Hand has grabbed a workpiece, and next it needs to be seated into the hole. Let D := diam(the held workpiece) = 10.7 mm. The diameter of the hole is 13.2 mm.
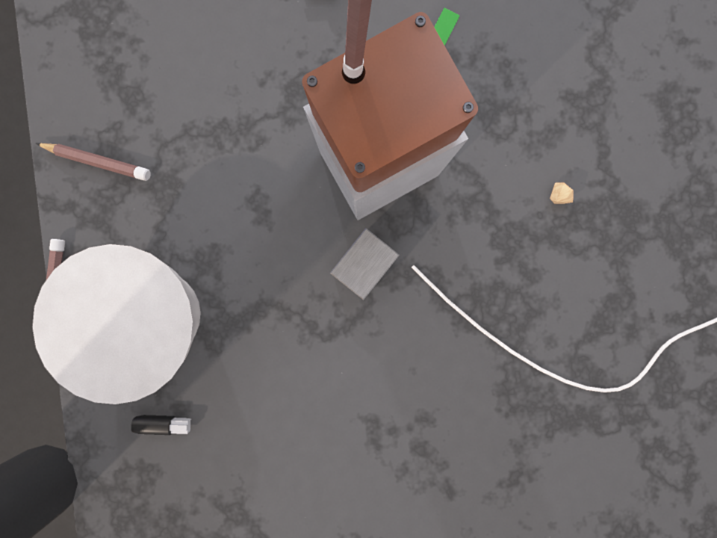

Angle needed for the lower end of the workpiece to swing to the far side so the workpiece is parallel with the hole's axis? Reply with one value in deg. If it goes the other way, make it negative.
+0.4
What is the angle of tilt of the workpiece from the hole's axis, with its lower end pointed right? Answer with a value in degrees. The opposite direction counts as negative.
-4.3
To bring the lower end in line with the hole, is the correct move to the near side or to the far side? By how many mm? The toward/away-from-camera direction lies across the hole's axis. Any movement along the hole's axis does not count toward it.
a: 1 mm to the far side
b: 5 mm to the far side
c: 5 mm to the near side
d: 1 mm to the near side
d
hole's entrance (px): (353, 72)
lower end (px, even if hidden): (352, 69)
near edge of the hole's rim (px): (354, 84)
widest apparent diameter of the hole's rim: 24 px
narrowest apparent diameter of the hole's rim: 24 px
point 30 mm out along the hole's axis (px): (352, 42)
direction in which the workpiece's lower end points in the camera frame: [-0.08, 0.01, 1.00]
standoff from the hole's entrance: 0 mm
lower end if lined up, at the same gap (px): (353, 71)
